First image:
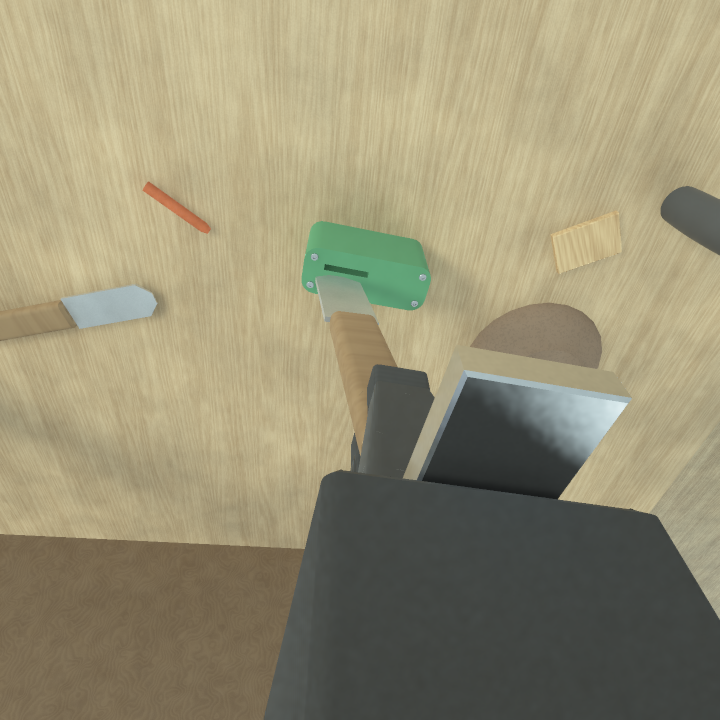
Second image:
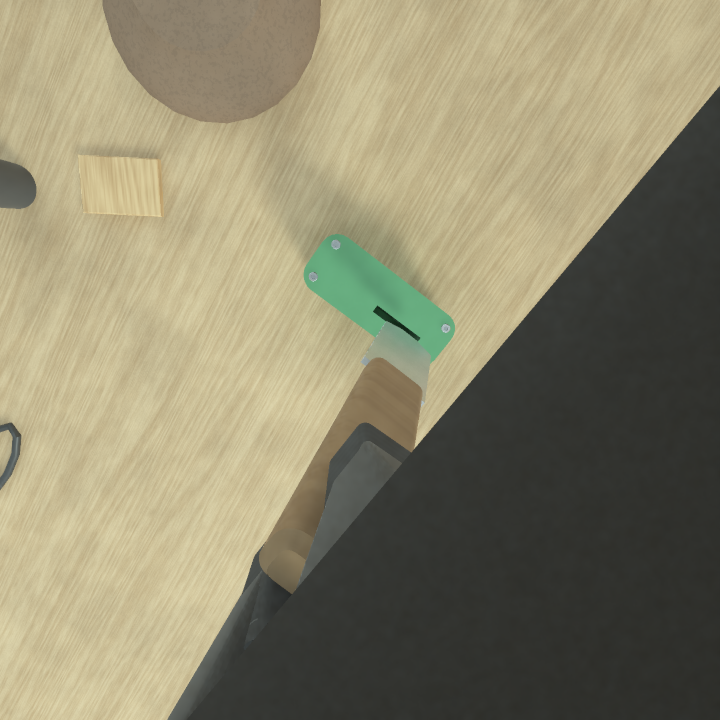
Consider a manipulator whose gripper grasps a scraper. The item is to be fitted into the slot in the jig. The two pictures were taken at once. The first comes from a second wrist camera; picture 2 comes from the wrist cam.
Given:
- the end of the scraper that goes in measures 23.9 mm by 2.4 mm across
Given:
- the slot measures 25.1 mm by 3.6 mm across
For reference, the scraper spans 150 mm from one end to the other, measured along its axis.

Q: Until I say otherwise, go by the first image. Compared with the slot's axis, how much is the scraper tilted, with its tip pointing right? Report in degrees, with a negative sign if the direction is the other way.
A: -8

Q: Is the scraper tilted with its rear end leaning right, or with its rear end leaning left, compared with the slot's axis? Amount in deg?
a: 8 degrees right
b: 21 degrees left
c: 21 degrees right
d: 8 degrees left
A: a

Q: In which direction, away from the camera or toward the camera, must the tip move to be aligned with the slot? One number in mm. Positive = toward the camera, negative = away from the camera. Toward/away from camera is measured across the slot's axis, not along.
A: -0.7

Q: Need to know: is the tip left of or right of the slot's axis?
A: left

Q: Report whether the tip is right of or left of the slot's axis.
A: left

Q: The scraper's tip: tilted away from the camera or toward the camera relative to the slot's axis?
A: away

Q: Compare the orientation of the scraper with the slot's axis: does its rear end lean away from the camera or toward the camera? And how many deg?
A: toward, 8 degrees

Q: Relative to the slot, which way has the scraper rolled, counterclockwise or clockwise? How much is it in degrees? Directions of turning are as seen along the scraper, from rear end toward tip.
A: 0 degrees
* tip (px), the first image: (336, 277)
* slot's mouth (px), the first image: (346, 271)
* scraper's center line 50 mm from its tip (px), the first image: (348, 311)
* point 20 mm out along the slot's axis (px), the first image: (345, 287)
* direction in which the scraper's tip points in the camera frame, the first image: [-0.15, -0.49, 0.86]
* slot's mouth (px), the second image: (396, 324)
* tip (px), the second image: (408, 335)
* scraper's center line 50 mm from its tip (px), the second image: (396, 371)
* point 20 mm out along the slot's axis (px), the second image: (400, 332)
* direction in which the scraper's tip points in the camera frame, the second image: [0.19, -0.31, 0.93]
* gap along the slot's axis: 9.9 mm
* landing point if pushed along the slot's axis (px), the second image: (406, 331)
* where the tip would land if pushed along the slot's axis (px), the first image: (336, 269)

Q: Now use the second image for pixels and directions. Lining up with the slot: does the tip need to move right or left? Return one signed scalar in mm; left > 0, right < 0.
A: +4.4

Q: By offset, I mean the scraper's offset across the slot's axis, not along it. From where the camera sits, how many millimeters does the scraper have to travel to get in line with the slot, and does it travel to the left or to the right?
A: 4.4 mm, to the left
